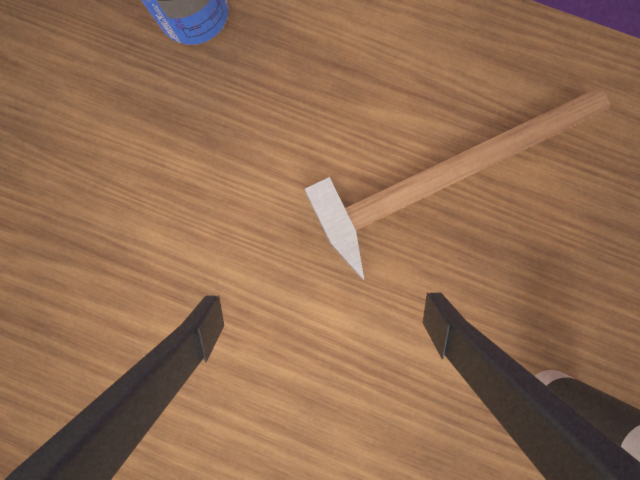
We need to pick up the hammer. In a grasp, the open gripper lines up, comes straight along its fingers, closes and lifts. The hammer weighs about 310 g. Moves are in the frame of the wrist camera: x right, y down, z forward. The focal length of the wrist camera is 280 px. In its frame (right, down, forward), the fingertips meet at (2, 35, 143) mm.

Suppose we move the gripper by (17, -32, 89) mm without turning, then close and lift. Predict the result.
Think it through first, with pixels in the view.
Open fingertips: (280, 244) and (405, 242)
Their height above the table: 14 mm
Way in: clear.
The fingers overlap it by 13 mm from their tips.
Width at the pads: 26 mm
Once gripped, the pads press on it about 10° from head-on.
Weight: about 310 g
Center of mass: (357, 213)
The pads can hold that.
Answer: It's held firmly, and lifts cleanly.

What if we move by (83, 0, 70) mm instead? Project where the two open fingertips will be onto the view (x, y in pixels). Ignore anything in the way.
(363, 287) and (499, 285)

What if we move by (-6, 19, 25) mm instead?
(227, 332) and (399, 330)

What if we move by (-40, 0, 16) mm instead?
(162, 303) and (343, 300)

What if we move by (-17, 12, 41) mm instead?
(218, 312) and (375, 310)

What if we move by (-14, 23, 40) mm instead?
(221, 330) and (379, 328)

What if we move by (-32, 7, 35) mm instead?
(190, 308) and (353, 306)

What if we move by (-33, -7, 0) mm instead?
(156, 296) and (358, 293)

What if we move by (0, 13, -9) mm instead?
(215, 341) and (431, 338)
